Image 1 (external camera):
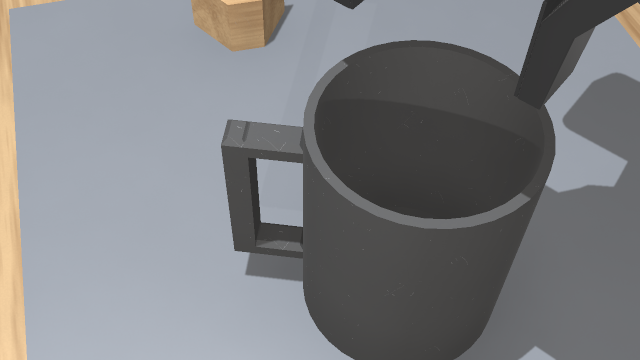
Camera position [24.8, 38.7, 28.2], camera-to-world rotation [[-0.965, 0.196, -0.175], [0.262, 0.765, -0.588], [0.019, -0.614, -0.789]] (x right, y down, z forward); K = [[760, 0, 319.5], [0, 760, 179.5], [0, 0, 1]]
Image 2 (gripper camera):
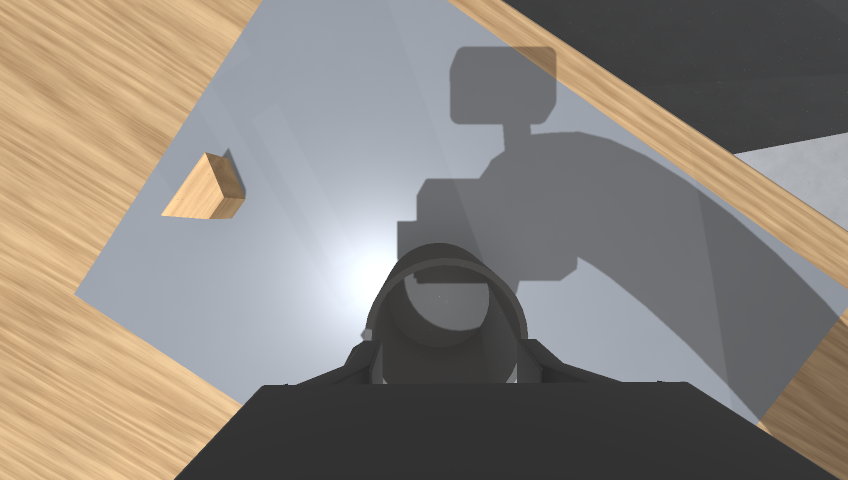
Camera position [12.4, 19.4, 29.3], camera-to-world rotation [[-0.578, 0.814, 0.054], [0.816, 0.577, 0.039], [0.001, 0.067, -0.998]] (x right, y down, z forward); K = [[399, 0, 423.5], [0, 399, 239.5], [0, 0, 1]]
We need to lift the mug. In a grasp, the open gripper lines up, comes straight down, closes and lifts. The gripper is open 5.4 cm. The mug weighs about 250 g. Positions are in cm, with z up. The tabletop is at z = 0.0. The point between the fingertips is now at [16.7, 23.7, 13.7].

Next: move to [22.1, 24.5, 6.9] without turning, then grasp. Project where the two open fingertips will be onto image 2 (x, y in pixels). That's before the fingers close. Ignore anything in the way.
[352, 401] and [445, 401]

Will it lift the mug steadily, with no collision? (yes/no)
no

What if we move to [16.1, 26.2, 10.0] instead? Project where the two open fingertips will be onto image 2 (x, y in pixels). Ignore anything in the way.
[438, 354] and [547, 353]

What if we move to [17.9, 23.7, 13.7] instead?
[365, 387] and [499, 386]

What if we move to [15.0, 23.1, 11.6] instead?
[397, 308] and [517, 307]

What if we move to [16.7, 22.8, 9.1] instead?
[377, 320] and [482, 319]

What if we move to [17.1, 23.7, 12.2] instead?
[380, 359] and [502, 358]

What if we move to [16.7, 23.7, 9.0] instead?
[391, 329] and [495, 328]

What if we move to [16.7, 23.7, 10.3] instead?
[389, 337] and [500, 336]

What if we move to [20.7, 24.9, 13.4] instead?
[349, 455] and [479, 454]
